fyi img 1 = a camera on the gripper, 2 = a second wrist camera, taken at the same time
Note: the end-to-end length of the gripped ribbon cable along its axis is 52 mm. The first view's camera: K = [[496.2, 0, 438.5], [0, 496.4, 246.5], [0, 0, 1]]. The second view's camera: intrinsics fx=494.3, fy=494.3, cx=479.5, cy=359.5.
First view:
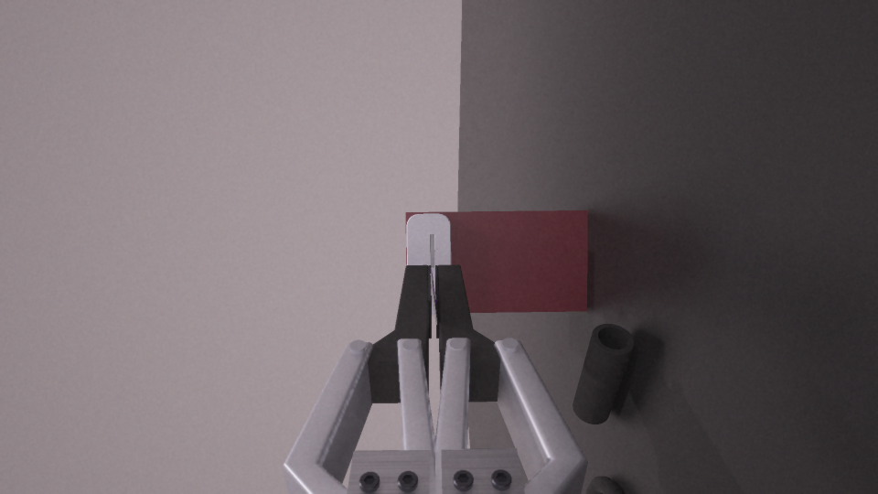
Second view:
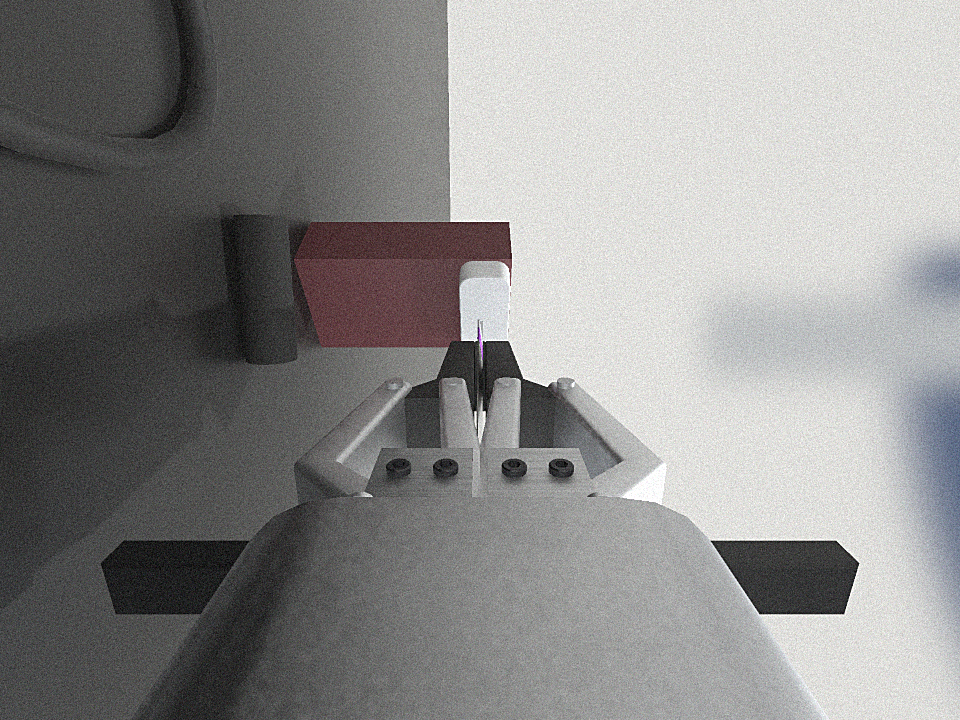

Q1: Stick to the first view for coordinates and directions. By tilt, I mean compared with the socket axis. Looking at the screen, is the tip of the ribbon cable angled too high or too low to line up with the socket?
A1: Too low
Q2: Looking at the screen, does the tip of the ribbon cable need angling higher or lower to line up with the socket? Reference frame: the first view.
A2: Higher
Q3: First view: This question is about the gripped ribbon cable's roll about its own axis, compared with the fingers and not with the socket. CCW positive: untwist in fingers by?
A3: -6°
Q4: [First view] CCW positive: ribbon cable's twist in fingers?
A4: +6°
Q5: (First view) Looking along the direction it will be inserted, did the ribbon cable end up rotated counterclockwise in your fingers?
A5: Yes
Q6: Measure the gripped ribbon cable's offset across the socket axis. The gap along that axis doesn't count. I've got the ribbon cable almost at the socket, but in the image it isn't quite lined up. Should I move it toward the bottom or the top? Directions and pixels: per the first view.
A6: top
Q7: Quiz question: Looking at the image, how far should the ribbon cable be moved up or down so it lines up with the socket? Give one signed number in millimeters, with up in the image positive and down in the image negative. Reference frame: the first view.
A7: +12.8 mm
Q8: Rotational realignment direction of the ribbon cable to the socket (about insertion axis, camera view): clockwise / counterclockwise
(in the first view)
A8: clockwise
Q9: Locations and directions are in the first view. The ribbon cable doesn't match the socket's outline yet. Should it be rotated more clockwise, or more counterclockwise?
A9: It should be rotated more clockwise.
